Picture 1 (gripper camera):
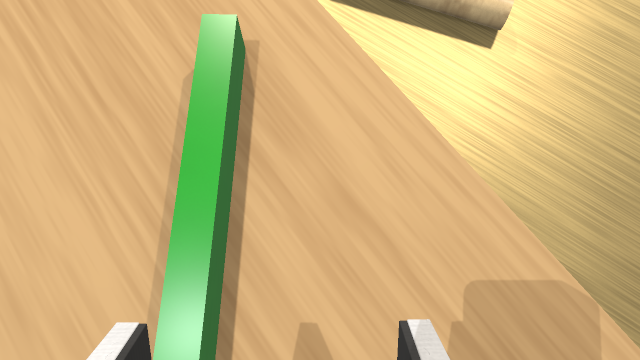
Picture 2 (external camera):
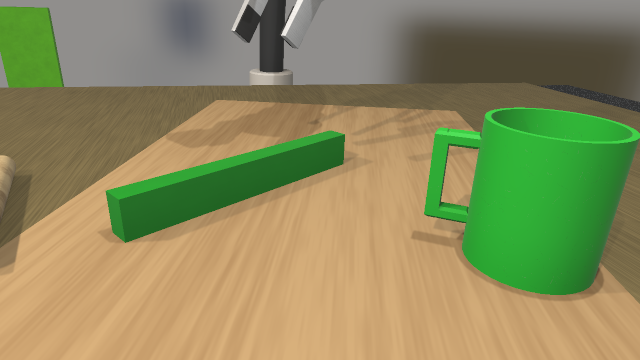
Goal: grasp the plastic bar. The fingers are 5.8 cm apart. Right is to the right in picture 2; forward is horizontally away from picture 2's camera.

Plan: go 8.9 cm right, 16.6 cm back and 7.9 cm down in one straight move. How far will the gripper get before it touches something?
About 17.5 cm
